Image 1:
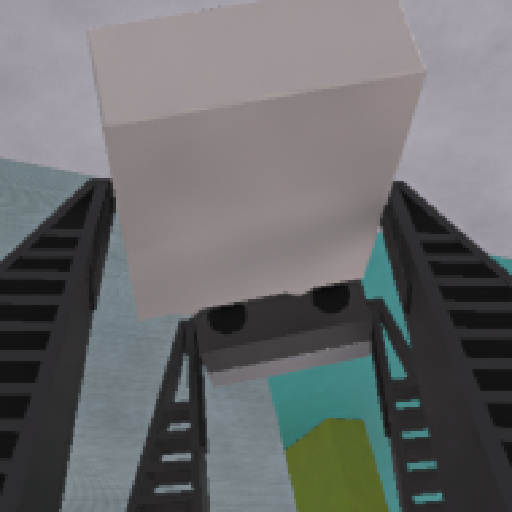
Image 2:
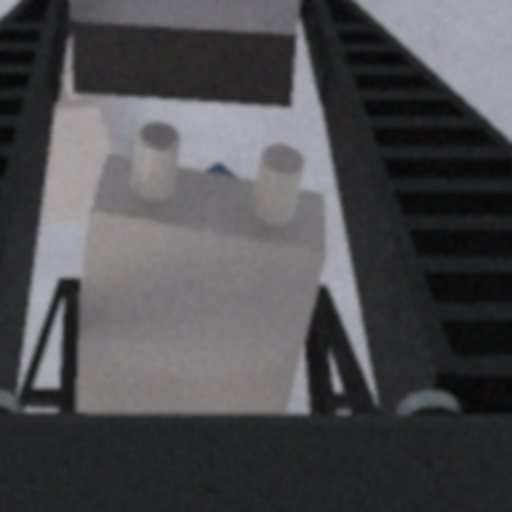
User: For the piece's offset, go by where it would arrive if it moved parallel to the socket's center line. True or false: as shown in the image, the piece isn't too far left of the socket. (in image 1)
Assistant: False
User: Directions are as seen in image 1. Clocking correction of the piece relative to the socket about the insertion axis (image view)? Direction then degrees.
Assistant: CW 2 deg
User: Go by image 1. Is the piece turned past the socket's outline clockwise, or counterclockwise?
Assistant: counterclockwise
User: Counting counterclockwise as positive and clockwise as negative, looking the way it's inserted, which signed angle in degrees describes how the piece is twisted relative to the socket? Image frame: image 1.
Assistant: 2°
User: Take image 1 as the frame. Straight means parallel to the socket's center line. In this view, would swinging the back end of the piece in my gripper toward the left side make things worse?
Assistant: No
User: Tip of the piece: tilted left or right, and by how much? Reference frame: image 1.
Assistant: Left by 7°
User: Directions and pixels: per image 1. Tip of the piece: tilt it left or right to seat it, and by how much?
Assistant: Right by 7°
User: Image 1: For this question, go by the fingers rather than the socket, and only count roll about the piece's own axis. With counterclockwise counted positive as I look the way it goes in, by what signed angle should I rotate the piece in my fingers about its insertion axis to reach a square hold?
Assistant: -12°
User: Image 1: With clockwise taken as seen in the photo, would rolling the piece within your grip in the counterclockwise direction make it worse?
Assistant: Yes
